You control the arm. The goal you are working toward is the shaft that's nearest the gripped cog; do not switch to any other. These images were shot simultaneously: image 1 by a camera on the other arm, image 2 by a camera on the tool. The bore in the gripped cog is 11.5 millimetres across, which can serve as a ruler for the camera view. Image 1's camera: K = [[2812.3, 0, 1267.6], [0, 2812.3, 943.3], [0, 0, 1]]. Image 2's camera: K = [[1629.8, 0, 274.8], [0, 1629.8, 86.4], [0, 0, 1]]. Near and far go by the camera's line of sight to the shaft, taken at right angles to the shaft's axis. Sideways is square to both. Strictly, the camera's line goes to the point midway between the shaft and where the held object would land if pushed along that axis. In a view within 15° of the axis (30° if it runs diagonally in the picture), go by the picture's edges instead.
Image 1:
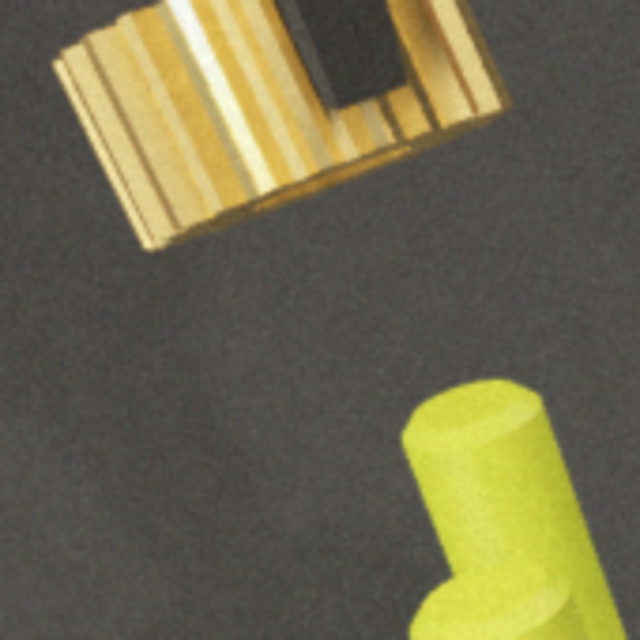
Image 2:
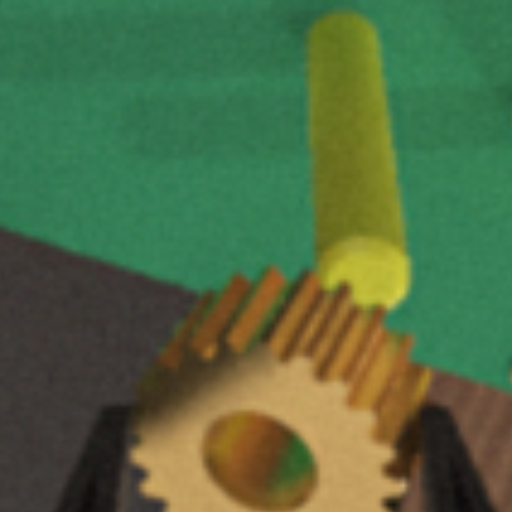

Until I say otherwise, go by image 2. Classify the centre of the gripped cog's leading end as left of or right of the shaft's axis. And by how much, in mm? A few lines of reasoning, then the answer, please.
Leading end at (302, 383), shaft at (362, 283)
Gap along the axis ≈ 16.2 mm
Pushed straight on, it lands at (300, 293)
Its miss has a component of 62.9 px left
Scale that way ≈ 9.28 px/mm
Offset = 62.9 / 9.28 = 6.8 mm
Answer: 6.8 mm left

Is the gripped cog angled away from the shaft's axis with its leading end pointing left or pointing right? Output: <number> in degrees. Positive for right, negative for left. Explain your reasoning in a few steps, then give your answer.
Leading end at (302, 383)
10 mm back along its center line: (269, 443)
If it were straight, that would be at (304, 448)
The difference has a component of 34.5 px left
At about 10.67 px/mm, that's 34.5 / 10.67 = 3.2 mm
Its rear end leans asin(3.2 / 10) = 19° that way, so its leading end points right
Answer: 19
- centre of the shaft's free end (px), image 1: (466, 405)
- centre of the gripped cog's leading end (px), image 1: (332, 177)
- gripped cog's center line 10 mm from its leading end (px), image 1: (266, 36)
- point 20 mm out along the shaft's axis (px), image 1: (364, 134)
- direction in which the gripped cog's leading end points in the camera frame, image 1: [0.36, 0.89, 0.30]
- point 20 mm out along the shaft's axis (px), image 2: (373, 396)
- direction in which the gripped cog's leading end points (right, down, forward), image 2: [0.32, -0.41, 0.85]
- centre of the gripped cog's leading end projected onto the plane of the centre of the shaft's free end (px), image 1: (414, 390)

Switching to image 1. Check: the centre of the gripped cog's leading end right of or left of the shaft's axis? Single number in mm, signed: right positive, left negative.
-3.1
